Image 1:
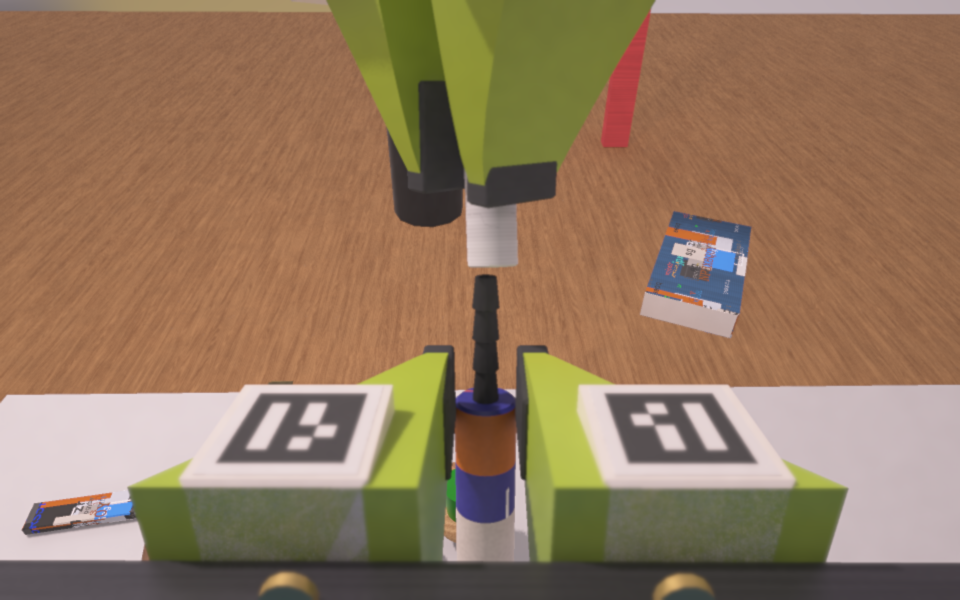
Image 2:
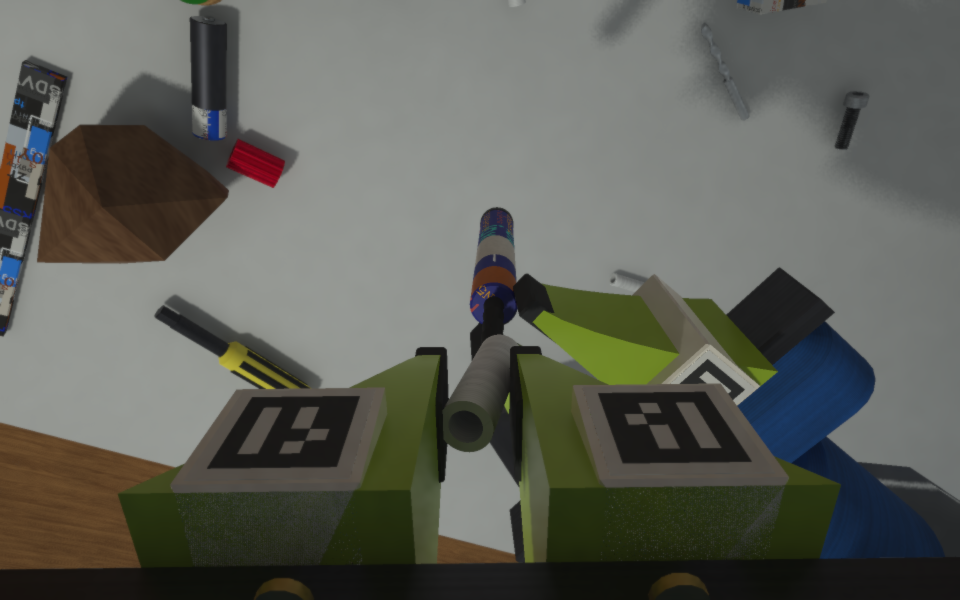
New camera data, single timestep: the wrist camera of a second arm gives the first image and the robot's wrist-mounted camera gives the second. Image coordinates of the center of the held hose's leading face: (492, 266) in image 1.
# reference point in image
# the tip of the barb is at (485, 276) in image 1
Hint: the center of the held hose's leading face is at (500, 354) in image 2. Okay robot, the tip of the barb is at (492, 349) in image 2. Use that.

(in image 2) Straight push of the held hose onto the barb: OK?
No. Swing the held hose's tail end 10° right and 6° farther from the camera, pivoting on its leading end. Move the held hose 1.7 mm left. Then guide it straight on.
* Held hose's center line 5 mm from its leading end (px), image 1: (491, 235)
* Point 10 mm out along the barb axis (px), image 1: (486, 216)
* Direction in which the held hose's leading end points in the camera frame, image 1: [0.03, 0.99, 0.10]
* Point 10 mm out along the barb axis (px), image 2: (491, 375)
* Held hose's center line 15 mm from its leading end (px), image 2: (485, 386)
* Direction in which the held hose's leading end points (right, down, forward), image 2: [0.21, -0.27, 0.94]
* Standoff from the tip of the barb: 2.1 mm
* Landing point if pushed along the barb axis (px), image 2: (500, 349)
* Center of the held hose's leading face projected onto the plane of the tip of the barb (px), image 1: (492, 278)
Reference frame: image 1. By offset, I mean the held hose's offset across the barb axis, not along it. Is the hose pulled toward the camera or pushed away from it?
pulled
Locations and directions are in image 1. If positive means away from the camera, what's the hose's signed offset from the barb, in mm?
-1.2 mm
